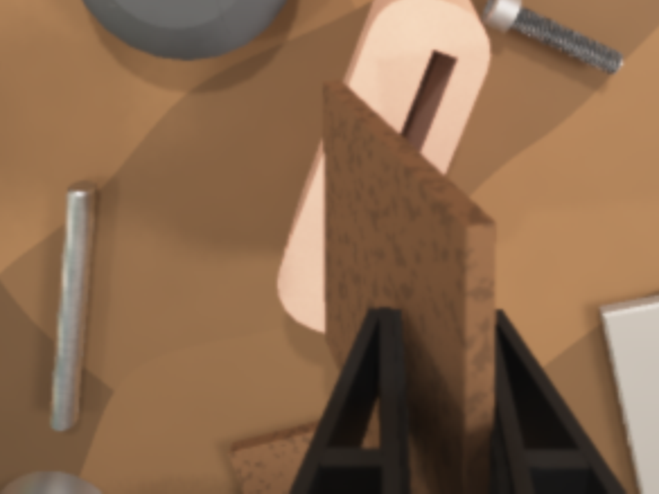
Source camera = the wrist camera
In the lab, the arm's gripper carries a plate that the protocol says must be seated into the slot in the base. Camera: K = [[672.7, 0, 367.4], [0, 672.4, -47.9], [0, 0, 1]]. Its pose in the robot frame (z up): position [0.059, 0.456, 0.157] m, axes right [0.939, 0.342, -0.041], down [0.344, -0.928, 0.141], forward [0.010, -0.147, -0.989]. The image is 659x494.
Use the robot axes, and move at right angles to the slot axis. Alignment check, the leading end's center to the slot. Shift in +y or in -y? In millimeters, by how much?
+y, 7.8 mm

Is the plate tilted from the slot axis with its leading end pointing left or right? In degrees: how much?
left, 20°

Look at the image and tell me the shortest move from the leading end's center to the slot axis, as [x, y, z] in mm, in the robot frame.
[10.7, 7.8, 0.0]

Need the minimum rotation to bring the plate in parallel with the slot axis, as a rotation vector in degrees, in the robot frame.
[10, -18, 0]

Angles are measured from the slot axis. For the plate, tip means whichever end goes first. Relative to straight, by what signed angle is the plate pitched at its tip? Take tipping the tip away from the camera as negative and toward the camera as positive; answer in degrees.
-5°

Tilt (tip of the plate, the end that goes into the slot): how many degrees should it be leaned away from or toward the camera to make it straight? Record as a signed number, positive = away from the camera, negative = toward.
-5°

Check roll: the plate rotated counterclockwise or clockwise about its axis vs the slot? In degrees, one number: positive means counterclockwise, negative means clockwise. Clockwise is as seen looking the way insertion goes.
20

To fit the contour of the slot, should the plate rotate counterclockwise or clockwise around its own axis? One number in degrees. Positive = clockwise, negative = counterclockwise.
20

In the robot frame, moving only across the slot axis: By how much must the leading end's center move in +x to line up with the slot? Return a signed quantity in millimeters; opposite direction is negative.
10.7

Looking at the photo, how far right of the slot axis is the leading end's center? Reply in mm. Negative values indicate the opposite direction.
-12.4

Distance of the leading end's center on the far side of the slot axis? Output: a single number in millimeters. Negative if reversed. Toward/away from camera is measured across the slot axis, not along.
4.7

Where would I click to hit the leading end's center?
(332, 209)

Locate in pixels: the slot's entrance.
(399, 169)

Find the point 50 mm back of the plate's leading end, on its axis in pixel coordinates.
(444, 394)

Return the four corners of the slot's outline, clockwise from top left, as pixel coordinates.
(433, 49), (458, 58), (368, 283), (344, 275)

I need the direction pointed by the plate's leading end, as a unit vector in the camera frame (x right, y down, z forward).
[-0.31, -0.07, 0.95]

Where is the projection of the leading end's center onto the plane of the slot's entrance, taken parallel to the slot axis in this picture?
(336, 185)

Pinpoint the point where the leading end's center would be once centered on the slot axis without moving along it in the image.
(400, 193)
